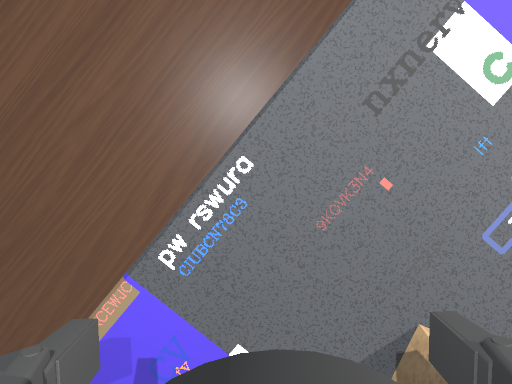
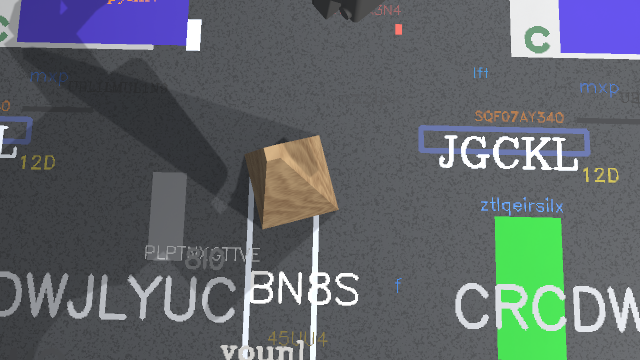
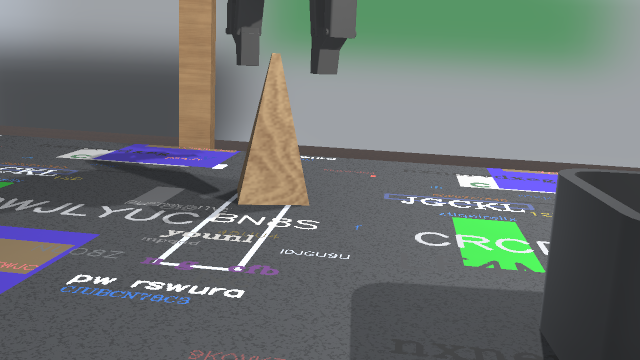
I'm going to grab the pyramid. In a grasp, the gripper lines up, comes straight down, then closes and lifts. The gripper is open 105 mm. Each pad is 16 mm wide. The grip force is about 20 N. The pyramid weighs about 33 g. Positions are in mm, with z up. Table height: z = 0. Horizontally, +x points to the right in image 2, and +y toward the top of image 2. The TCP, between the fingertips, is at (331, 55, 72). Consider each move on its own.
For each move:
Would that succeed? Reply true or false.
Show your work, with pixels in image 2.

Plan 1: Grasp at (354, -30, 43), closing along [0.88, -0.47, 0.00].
Open fingertips: (201, 70) and (414, 182)
Their height above the table: 43 mm
Way in: clear.
The fingers overlap it by 7 mm from their tips.
They meet a corner or a slope.
That's too steep for friction to hold.
Answer: false

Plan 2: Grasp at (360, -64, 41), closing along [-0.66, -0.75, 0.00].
Open fingertips: (236, 296) and (398, 113)
Their height above the table: 41 mm
Way in: clear.
The fingers overlap it by 13 mm from their tips.
They only catch its edge, so the first finger pushes it aside.
Answer: false
